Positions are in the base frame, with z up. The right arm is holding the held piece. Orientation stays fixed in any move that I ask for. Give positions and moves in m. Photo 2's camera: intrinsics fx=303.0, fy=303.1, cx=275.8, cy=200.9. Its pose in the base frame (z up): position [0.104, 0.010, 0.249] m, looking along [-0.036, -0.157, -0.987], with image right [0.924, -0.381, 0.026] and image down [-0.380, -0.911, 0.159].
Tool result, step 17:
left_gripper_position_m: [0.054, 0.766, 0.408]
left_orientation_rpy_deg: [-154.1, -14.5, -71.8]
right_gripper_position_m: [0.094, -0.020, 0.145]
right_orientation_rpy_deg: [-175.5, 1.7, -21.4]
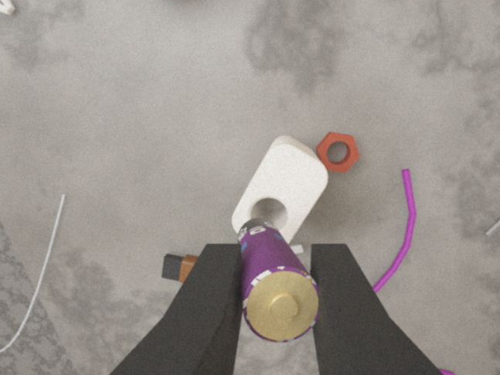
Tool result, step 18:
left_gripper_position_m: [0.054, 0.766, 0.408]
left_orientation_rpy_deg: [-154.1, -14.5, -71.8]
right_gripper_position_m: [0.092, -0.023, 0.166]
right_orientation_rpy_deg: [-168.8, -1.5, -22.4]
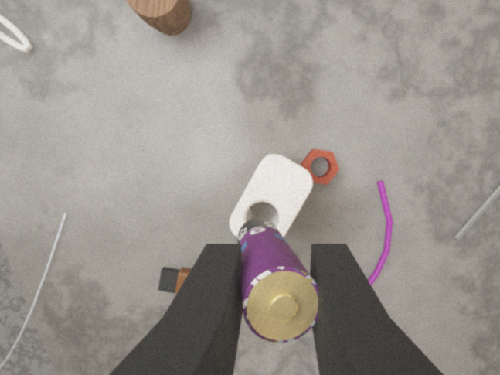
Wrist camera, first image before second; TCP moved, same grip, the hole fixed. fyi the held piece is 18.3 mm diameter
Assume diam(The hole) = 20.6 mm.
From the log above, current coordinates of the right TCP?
[0.092, -0.023, 0.166]
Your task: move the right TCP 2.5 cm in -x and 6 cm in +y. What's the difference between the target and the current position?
[-0.025, 0.060, 0.000]
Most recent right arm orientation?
[-168.8, -1.5, -22.4]
